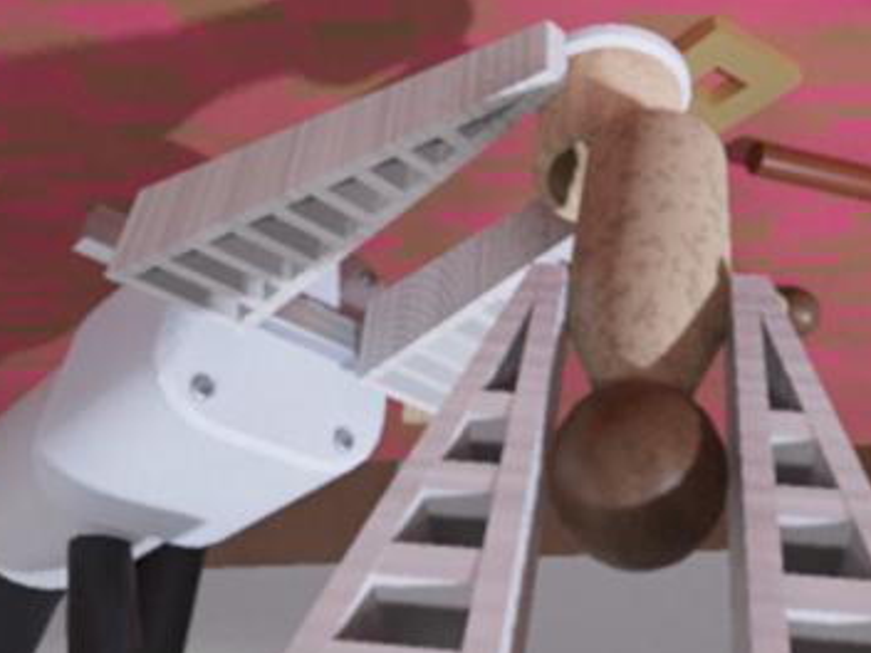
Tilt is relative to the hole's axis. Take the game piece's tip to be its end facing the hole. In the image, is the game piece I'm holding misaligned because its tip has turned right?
Yes

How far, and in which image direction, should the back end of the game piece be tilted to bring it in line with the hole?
5° to the right

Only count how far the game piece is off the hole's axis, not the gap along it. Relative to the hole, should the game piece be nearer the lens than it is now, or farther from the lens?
Farther

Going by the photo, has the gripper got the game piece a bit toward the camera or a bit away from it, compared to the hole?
A bit toward the camera, 9.4 mm.

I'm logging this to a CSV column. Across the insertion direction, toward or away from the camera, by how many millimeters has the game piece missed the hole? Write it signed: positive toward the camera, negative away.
9.4

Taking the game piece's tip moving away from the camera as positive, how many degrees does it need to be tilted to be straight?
-11°

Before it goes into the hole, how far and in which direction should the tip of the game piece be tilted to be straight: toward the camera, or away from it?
11° toward the camera

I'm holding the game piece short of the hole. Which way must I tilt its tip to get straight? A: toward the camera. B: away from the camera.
A

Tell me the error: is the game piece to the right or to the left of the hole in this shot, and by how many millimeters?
To the right, 7.2 millimeters

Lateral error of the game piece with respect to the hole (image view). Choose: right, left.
Right

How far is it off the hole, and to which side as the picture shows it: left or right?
7.2 mm to the right
